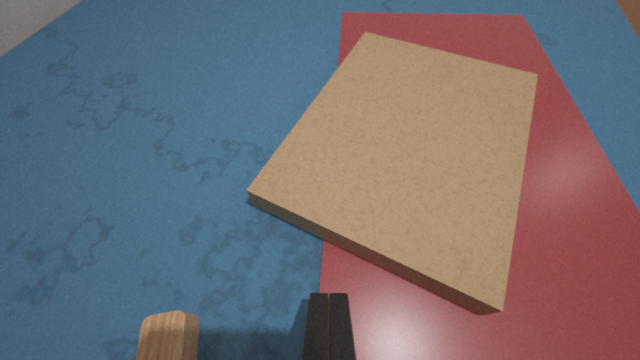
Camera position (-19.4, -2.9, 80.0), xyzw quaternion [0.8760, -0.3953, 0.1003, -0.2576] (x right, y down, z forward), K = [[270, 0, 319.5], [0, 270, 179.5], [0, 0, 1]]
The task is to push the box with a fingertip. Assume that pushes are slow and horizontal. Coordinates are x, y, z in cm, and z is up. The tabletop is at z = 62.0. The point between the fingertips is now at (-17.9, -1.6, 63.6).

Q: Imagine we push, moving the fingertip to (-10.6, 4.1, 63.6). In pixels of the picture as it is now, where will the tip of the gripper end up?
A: (335, 168)

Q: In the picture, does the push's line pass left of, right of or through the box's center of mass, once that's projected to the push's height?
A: Left of it

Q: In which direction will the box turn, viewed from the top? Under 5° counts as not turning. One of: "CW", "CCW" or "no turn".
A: CW

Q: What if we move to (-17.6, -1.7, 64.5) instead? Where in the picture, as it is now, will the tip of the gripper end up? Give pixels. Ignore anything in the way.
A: (334, 301)

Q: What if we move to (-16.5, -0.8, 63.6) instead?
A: (333, 277)

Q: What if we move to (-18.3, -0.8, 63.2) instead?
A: (313, 302)
